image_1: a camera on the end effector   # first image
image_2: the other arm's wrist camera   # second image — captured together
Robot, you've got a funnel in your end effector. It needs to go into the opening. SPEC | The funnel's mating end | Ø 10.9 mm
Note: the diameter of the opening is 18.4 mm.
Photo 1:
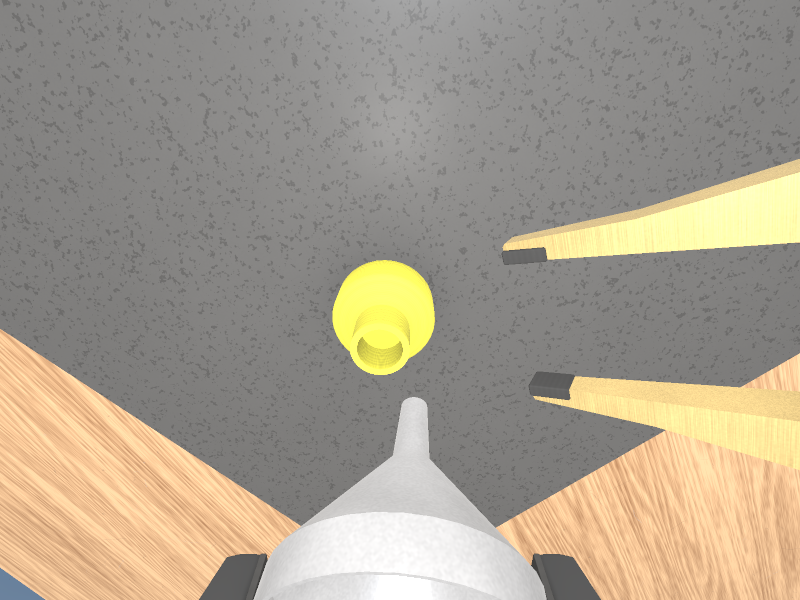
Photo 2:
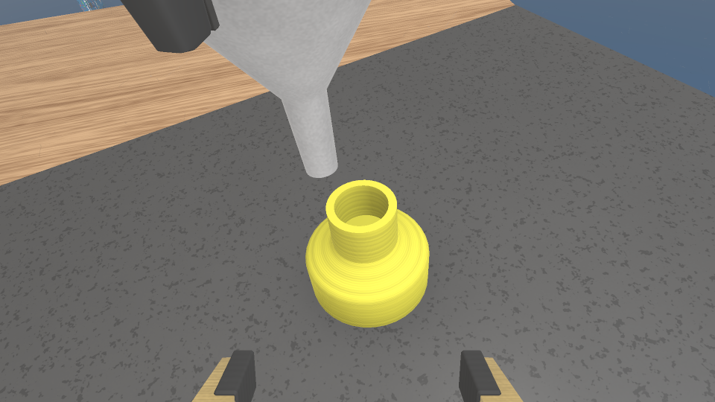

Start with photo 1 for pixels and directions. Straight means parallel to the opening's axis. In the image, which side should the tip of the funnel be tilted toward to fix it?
Left
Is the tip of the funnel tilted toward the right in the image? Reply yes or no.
yes
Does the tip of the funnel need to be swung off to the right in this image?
No.
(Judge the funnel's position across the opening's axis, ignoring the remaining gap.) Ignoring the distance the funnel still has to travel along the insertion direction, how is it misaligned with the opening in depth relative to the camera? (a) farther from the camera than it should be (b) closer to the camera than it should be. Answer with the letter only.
a
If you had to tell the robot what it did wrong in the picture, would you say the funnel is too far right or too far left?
I'd say it's too far right.
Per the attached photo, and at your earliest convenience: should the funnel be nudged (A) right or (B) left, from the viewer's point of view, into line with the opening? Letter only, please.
B
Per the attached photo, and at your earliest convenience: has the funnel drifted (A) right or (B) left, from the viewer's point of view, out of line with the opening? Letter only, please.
A
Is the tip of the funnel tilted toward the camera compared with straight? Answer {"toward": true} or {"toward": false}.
{"toward": true}
